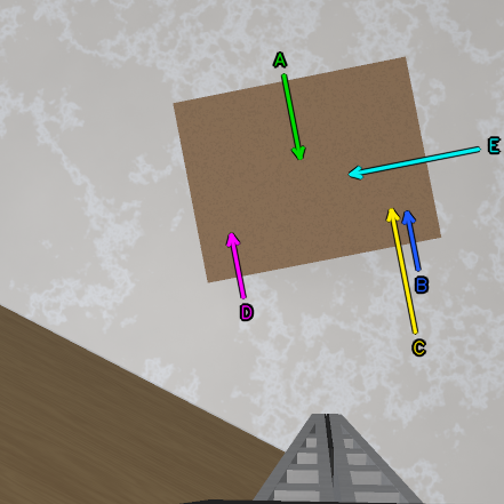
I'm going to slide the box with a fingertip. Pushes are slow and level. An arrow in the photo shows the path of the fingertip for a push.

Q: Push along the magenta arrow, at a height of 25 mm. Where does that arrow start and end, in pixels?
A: From [243, 297] to [231, 235]

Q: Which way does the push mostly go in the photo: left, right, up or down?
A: up

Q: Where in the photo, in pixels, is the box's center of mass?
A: [306, 183]

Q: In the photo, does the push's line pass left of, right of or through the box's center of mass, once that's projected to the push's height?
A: Left of it

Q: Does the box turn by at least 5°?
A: Yes.
